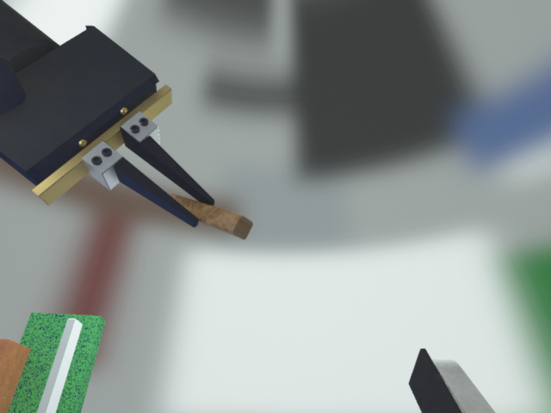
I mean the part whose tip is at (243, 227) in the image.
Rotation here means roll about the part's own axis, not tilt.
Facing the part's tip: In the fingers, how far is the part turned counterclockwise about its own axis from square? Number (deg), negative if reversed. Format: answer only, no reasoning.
18

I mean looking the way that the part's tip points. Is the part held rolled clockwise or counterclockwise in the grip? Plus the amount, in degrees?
clockwise, 18°

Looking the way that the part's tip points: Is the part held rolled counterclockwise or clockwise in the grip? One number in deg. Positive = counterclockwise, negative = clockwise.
-18
